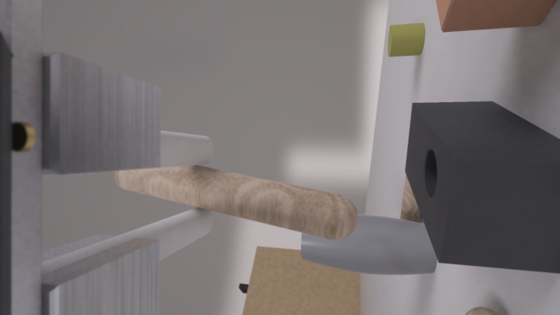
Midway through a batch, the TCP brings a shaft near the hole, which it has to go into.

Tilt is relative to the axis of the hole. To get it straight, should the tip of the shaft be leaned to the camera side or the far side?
Lean it 2° to the camera side.
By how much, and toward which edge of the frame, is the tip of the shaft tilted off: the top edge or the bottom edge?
9° toward the bottom edge
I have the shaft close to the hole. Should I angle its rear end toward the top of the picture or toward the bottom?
Bottom
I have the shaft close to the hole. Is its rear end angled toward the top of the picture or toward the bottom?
Top
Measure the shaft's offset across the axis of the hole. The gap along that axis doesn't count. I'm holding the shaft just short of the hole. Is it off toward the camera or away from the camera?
It's off toward the camera.
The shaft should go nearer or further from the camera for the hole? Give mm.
Further, 10.2 mm.
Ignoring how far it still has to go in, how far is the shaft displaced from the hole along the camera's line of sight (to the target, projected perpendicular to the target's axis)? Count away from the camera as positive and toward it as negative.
-10.2 mm
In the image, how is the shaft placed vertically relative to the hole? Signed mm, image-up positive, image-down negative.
-20.3 mm
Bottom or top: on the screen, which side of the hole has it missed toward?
bottom
